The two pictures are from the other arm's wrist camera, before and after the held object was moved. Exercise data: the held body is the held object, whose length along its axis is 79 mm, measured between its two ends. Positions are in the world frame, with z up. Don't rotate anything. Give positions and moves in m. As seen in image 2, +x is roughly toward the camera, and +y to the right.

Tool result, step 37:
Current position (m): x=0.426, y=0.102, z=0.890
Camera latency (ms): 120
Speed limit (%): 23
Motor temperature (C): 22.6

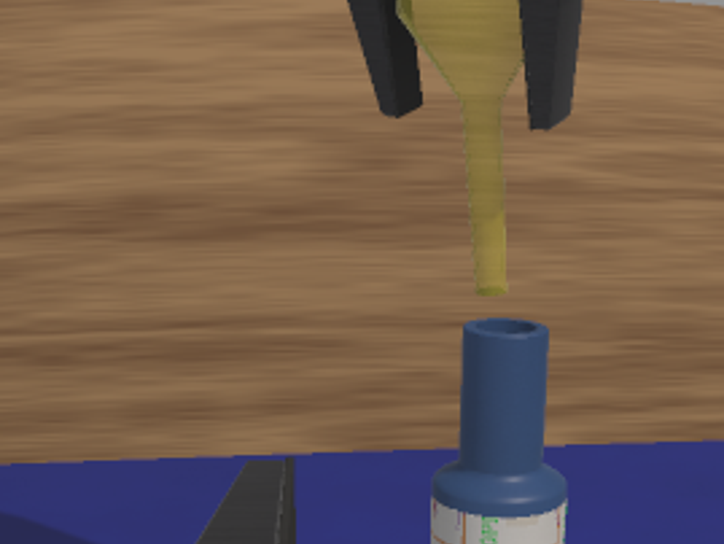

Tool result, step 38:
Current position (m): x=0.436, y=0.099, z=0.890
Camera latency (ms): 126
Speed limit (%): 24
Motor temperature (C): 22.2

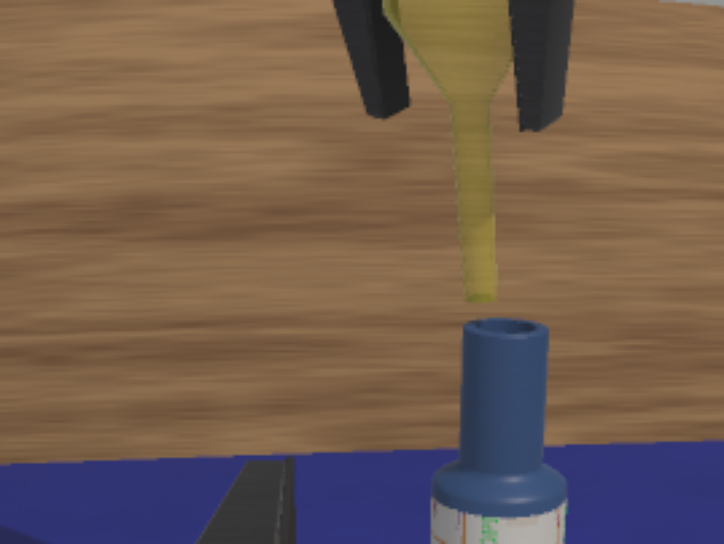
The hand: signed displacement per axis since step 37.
x=0.010, y=-0.003, z=0.000

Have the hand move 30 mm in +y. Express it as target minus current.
x=0.000, y=0.030, z=0.000
